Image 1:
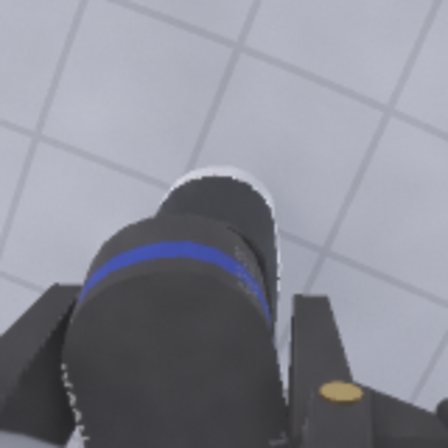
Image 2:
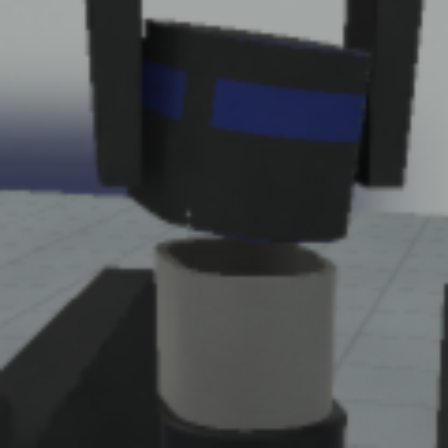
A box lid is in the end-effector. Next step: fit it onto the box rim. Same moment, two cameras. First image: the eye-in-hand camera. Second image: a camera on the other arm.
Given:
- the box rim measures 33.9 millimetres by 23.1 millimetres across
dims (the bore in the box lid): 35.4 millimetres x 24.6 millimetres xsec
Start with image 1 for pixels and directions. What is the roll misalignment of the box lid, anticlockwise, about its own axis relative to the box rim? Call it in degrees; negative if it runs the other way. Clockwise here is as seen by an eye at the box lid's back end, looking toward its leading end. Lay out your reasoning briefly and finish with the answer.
Across its leading end, its midline runs from (98, 346) to (269, 313)
Matched to the box rim, that would run from (96, 339) to (270, 320)
So it's rolled about 5° anticlockwise
=> 5

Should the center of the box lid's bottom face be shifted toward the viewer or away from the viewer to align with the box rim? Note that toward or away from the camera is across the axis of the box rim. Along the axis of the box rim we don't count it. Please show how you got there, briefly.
Image 1: leading end at (182, 329), box rim at (188, 358)
Image 2: leading end at (234, 214), box rim at (243, 256)
Let g be the gap along the axis, d the offset away from image 1's camera, and s the offset to the right in image 1
s ≈ -2.3 mm
In image 1 it looks -4.2 mm out along the axis: 0.43 g + 0.9 d + 0.02 s = -4.2
In image 2 it looks 6.2 mm out along the axis: 0.98 g - 0.18 d - 0.02 s = 6.2
Solving: g = 5.0 mm, d = -7.0 mm
=> Away

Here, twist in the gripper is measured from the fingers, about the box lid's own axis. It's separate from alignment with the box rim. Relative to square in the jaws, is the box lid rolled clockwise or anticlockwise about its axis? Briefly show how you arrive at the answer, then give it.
Across its leading end, its midline runs from (98, 346) to (269, 313)
Square in the fingers, that would run from (95, 328) to (270, 330)
So it's rolled about 13° anticlockwise
=> Anticlockwise

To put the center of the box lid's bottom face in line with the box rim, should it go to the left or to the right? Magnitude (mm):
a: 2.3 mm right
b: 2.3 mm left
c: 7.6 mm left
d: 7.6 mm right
a
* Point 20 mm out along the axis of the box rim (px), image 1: (173, 412)
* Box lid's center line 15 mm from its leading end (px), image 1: (180, 371)
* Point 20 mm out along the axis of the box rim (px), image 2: (246, 116)
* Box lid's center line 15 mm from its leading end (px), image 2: (247, 113)
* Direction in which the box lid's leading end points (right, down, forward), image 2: [-0.14, 0.96, 0.24]
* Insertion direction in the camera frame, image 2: [-0.03, 0.97, 0.24]
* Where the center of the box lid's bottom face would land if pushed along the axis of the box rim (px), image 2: (234, 247)
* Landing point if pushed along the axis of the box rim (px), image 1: (186, 318)
